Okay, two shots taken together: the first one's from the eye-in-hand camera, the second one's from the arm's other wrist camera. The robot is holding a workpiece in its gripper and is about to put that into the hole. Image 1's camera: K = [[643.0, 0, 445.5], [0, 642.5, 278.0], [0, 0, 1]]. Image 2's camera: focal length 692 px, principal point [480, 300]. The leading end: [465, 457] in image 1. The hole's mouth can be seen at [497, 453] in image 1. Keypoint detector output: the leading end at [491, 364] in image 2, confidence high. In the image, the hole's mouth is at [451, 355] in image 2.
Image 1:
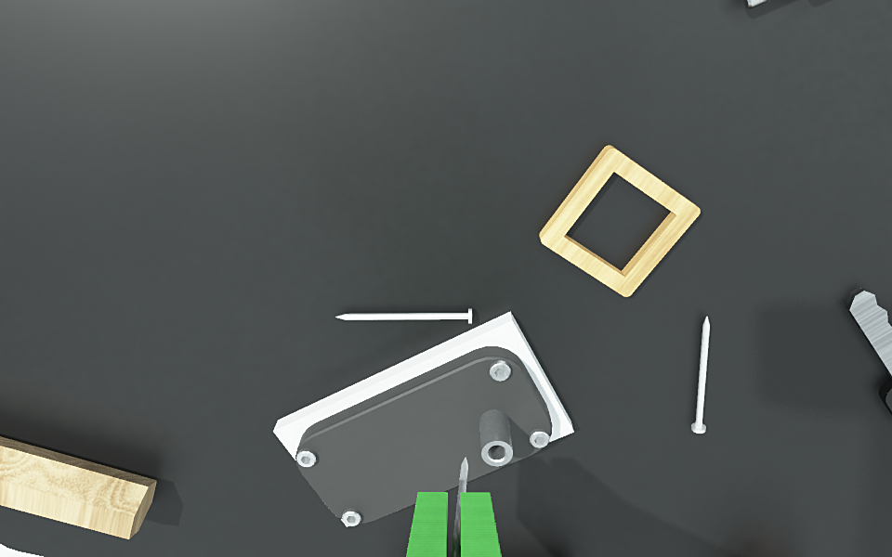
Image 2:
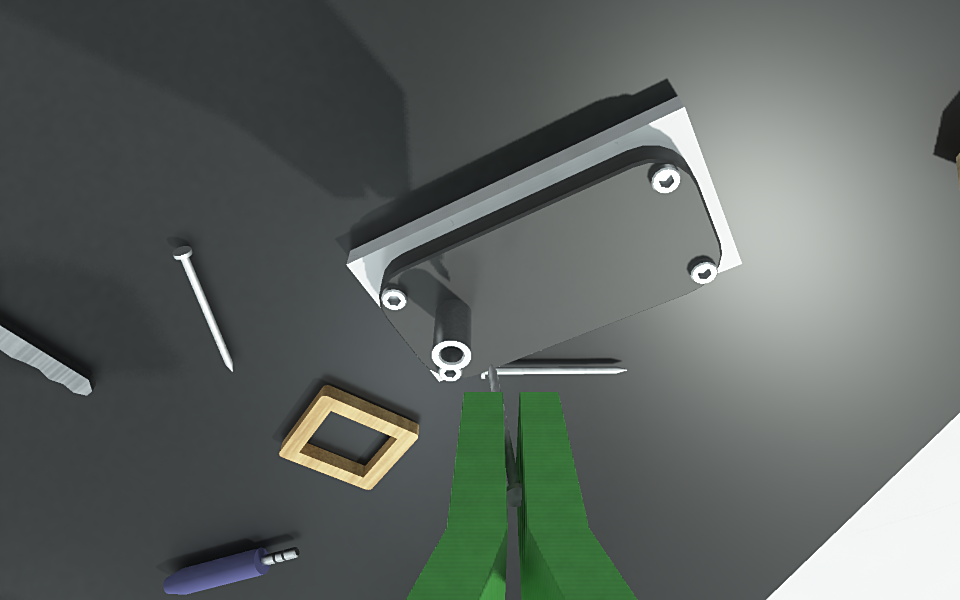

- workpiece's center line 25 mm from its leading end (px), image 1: [456, 541]
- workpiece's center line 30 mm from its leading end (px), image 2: [509, 461]

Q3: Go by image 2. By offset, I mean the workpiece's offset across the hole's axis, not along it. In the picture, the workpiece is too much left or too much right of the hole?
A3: Too much right

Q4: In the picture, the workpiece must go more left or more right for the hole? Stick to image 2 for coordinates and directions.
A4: More left

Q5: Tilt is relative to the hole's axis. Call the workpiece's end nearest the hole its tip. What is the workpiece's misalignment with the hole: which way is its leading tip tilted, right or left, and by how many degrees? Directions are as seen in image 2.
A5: Left, 5 degrees
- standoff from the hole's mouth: 2.2 mm
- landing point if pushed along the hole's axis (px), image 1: [465, 451]

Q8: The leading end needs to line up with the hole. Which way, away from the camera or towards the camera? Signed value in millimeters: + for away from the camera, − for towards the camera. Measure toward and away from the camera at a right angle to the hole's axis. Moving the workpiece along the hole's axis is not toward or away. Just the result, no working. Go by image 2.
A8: -0.4
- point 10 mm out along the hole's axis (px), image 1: [499, 479]
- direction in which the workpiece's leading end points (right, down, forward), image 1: [0.11, -0.53, 0.84]

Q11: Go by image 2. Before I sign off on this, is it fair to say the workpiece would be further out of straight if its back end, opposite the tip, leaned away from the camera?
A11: No
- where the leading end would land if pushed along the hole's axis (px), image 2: [490, 357]
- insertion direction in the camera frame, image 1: [0.01, -0.39, 0.92]
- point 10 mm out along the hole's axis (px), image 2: [449, 389]

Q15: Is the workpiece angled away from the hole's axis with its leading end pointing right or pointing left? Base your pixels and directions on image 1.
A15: right

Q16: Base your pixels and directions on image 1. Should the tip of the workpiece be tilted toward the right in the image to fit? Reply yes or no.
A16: no
